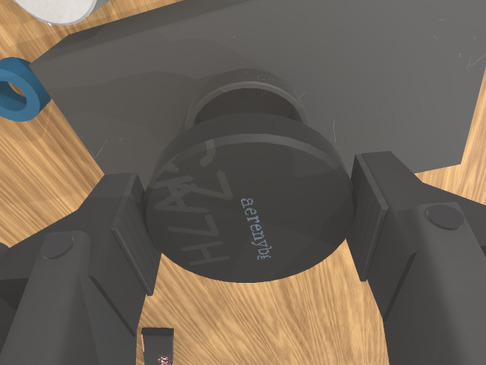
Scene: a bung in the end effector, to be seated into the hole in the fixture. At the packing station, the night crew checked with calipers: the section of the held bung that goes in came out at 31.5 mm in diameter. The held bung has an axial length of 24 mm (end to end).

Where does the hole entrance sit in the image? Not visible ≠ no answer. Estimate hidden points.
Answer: (247, 143)

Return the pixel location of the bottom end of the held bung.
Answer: (246, 158)

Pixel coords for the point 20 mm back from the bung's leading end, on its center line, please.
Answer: (249, 213)

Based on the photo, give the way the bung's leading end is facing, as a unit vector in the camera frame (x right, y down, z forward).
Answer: [-0.02, -0.65, 0.76]

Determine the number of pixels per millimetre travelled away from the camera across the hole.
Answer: 3.0

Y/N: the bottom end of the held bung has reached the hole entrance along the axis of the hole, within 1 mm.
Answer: no

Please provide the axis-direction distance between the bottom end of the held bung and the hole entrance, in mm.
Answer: 6.0 mm

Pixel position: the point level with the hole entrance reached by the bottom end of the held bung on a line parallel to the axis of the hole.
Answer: (245, 145)

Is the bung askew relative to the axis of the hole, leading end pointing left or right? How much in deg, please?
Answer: right, 1°

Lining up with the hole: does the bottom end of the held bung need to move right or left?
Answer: right

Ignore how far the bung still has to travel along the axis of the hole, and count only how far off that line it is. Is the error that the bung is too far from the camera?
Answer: Yes

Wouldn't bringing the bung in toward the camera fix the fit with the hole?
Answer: Yes

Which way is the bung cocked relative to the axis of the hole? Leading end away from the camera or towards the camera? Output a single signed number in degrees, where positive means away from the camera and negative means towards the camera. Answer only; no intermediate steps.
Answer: 0

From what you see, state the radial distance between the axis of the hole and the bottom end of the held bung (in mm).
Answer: 1.1 mm

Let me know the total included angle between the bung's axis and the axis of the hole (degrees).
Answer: 1°
